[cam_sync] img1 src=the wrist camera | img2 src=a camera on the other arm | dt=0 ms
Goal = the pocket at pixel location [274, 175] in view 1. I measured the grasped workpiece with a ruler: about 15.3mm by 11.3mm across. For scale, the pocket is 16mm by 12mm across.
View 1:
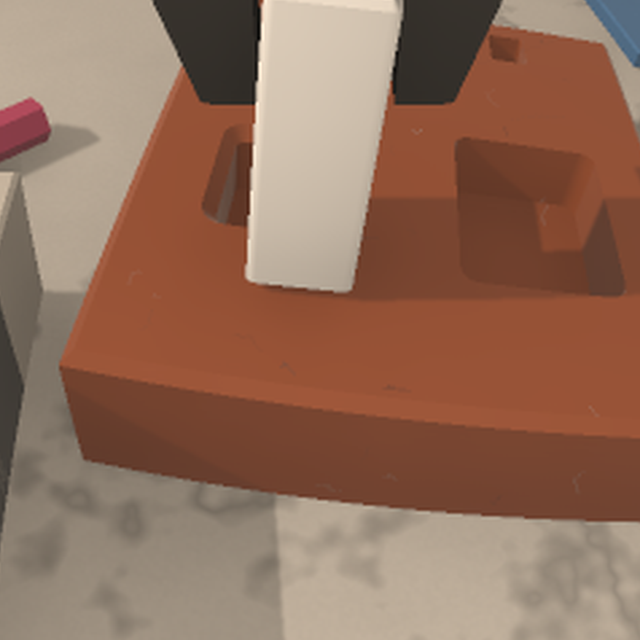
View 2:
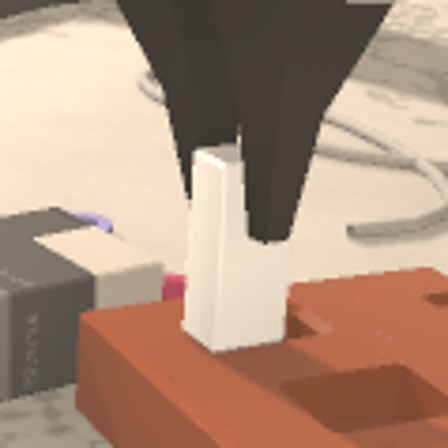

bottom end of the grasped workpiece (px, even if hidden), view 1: (302, 242)
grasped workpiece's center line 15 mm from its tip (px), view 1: (315, 136)
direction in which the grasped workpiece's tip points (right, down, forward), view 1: [-0.10, 0.77, 0.63]
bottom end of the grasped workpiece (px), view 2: (232, 337)
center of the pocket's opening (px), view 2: (273, 322)
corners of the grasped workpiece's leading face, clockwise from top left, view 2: (187, 332), (250, 322), (278, 342), (214, 353)
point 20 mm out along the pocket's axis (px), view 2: (282, 221)
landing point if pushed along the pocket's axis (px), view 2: (232, 340)
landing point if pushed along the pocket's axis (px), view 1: (302, 245)
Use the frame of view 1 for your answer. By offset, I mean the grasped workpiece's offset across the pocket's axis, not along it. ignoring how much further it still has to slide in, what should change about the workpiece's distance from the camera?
make it farther
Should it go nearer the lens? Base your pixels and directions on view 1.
No
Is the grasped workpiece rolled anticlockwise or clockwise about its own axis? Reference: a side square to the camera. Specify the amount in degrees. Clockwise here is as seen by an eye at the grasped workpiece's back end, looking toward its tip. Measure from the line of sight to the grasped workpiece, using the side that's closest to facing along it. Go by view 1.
1 degree anticlockwise
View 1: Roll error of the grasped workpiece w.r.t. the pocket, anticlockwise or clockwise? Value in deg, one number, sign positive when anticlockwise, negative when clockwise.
+3
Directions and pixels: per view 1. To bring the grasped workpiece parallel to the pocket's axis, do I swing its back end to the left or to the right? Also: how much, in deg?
0 degrees
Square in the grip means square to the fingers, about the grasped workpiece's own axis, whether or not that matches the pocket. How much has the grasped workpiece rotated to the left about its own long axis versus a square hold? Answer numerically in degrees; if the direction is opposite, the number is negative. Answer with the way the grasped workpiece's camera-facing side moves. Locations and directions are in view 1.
+2
